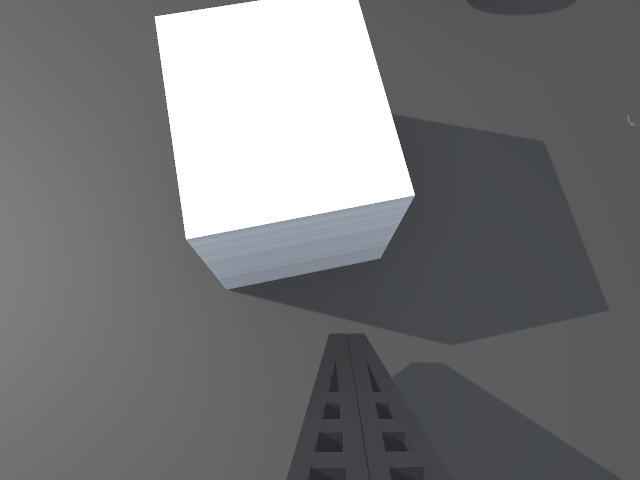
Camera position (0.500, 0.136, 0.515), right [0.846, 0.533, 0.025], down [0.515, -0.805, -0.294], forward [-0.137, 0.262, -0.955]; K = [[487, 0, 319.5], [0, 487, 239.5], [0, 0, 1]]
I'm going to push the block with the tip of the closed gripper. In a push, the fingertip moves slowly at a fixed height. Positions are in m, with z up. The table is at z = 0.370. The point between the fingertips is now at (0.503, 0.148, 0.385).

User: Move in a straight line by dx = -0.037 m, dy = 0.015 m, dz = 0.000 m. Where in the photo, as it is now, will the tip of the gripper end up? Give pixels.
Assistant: (260, 233)

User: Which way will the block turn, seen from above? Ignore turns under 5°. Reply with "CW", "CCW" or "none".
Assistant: CW
